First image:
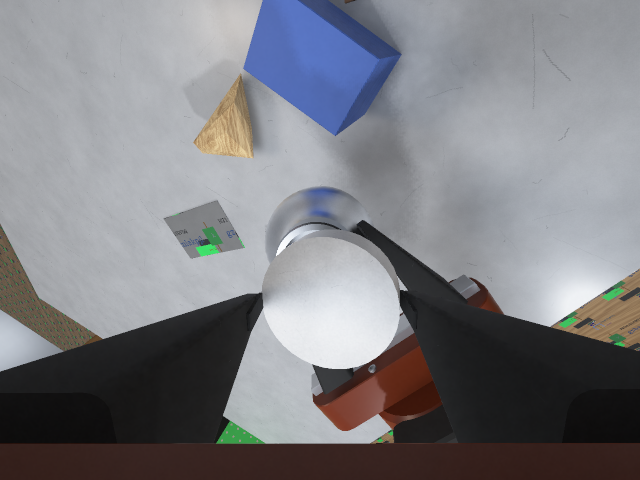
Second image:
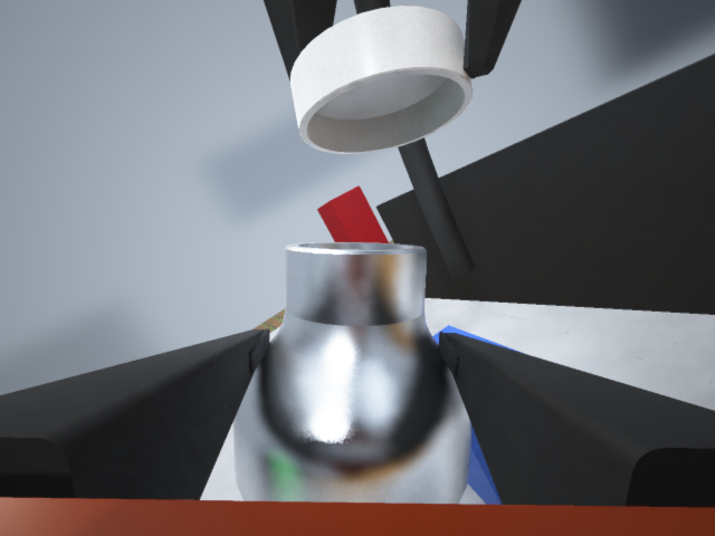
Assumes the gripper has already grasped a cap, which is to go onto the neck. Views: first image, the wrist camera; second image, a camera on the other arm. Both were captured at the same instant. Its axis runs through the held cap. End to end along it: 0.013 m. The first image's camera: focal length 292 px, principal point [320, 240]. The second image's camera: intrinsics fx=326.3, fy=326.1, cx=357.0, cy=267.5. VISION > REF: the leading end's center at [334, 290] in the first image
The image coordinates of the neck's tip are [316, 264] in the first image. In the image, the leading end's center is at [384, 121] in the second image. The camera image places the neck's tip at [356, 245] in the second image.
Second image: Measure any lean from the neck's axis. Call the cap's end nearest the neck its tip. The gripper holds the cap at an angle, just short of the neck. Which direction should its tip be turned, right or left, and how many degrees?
Left, 12 degrees
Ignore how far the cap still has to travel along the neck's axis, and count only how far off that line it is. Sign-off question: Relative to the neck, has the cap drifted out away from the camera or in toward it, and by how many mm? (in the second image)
In toward the camera, 4 mm
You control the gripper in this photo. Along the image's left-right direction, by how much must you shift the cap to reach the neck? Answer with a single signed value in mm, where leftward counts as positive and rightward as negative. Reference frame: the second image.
+7 mm
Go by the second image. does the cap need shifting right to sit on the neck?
no
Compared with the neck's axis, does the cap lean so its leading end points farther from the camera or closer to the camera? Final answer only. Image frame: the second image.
Closer
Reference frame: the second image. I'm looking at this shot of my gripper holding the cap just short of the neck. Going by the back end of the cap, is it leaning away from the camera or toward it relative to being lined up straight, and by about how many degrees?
Away from the camera, 7°
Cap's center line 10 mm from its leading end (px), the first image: [328, 302]
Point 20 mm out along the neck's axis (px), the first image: [314, 279]
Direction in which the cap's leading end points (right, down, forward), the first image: [0.27, -0.22, 0.94]
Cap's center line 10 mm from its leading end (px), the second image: [377, 85]
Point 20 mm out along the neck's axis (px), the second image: [357, 176]
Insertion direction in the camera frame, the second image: [-0.02, 0.99, 0.13]
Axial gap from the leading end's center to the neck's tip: 34 mm
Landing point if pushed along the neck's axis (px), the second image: [380, 247]
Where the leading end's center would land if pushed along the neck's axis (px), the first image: [334, 264]
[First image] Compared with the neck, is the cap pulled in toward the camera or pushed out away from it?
Pulled in
